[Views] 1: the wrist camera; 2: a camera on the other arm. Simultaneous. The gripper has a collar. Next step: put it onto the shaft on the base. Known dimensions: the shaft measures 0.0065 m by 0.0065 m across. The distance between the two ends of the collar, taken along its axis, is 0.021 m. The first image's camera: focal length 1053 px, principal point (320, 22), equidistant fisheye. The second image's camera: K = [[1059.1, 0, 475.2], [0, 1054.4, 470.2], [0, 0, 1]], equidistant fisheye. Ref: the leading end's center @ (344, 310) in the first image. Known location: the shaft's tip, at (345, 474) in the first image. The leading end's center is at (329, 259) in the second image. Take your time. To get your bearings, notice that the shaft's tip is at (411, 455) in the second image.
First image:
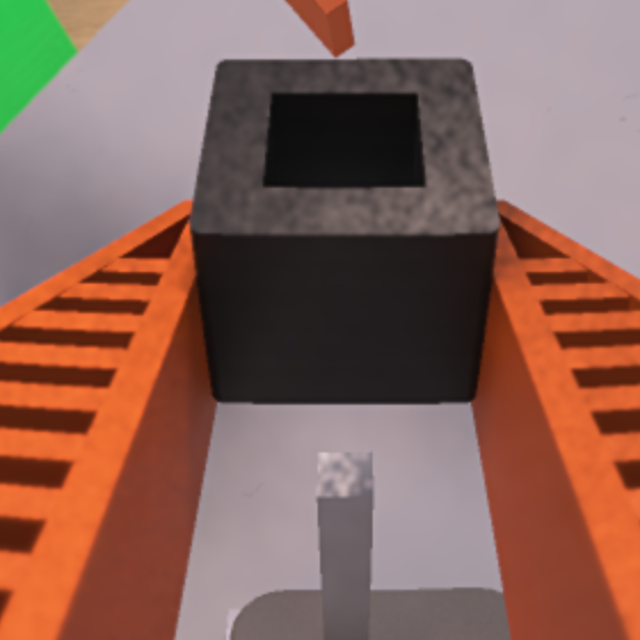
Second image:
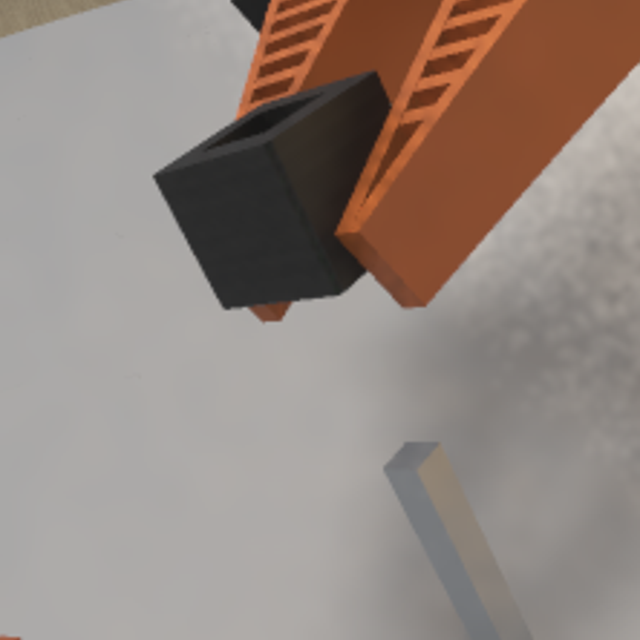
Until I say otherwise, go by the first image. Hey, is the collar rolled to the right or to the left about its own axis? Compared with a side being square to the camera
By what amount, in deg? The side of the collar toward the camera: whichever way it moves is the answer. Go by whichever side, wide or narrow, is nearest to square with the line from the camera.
0.0°
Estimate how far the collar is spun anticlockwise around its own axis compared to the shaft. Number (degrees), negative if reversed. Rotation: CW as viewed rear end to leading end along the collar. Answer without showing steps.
0.0
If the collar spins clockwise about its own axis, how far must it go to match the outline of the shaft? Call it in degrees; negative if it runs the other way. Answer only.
0.0
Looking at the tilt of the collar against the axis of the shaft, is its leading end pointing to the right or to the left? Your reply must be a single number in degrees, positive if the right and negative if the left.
-0.5
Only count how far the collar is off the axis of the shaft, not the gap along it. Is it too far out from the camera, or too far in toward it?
Too far in toward the camera, 2.3 mm.
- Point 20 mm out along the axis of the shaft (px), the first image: (344, 369)
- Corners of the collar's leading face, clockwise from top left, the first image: (231, 226), (456, 226), (477, 405), (210, 404)
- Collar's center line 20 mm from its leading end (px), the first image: (344, 145)
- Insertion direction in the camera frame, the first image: [0.02, 0.85, 0.53]
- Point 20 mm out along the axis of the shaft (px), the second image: (355, 340)
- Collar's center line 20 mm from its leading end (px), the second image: (265, 127)
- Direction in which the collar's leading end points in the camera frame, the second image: [0.36, 0.78, 0.51]
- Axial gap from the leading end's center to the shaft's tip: 31.7 mm
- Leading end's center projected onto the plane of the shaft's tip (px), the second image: (419, 445)
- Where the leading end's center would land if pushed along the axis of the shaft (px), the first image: (346, 490)
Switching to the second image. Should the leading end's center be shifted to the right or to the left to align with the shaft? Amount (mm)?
Left, 1.7 mm
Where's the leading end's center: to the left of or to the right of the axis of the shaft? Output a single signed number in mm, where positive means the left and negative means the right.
-1.7
